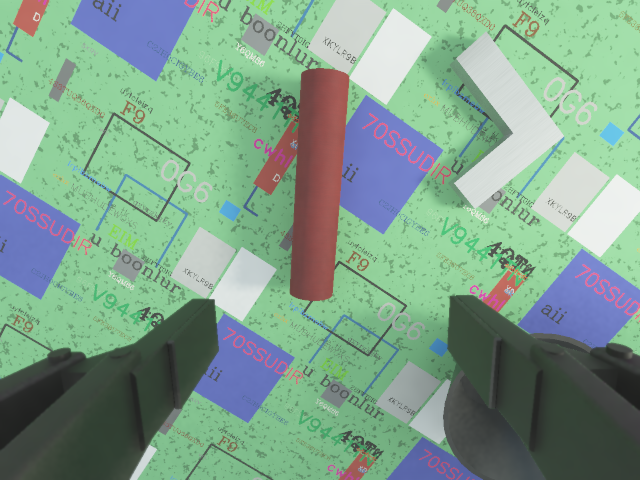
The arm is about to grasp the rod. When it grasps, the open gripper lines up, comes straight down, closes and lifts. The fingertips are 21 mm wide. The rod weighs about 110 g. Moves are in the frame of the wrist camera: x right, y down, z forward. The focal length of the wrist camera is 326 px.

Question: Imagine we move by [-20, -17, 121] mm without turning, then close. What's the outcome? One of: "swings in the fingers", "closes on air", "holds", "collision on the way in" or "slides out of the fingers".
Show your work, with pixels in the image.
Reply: Open fingertips: [240, 260] and [356, 259]
Their height above the table: 11 mm
Way in: clear.
The fingers overlap it by 21 mm from their tips.
Width at the pads: 35 mm
Once gripped, the pads press on it head-on.
Weight: about 110 g
Center of mass: [317, 191], 51 mm horizontally from the middle of where it's gripped
The pads can hold that.
Answer: holds
